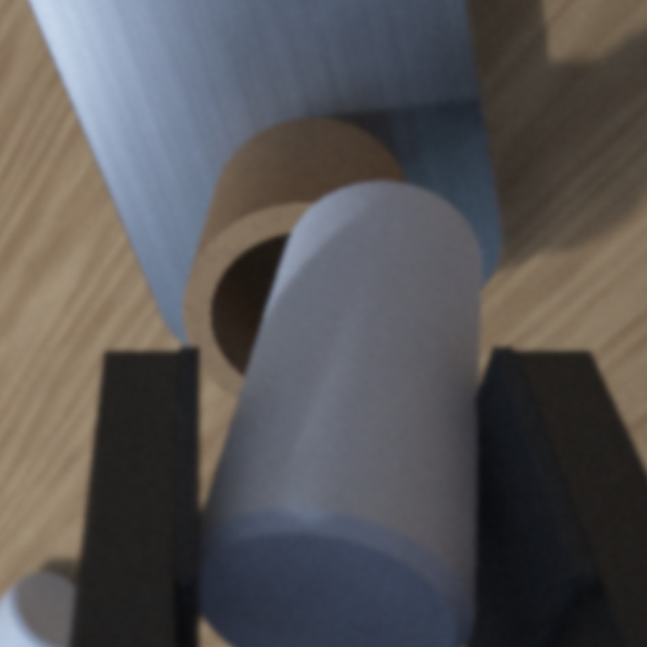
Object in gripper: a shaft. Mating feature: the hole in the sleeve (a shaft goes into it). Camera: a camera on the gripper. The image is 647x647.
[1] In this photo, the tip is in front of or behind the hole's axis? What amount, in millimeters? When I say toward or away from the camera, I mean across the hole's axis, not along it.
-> in front, 8.6 mm
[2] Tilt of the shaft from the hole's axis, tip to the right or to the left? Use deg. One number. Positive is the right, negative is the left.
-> 8
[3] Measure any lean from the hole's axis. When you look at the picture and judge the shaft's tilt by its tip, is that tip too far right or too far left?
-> The tip is too far right.
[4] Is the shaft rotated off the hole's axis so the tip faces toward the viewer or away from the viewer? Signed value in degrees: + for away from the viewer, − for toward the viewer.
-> -7
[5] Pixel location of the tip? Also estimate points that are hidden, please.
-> [381, 264]
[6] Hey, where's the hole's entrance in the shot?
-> [303, 319]
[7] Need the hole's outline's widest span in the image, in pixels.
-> 189 px
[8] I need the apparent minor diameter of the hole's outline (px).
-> 164 px
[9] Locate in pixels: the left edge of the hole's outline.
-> [210, 322]
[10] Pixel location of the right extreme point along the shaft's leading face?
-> [470, 266]
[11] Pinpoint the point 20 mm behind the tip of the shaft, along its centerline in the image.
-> [360, 383]
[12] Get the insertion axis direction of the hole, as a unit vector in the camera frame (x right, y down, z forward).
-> [0.12, -0.59, 0.80]
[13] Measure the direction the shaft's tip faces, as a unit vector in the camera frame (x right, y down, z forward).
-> [0.24, -0.68, 0.70]
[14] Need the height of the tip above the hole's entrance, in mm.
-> 3.5 mm
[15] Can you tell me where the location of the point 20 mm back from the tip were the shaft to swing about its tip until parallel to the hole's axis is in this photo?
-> [391, 363]
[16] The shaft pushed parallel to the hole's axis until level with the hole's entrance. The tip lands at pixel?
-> [380, 250]
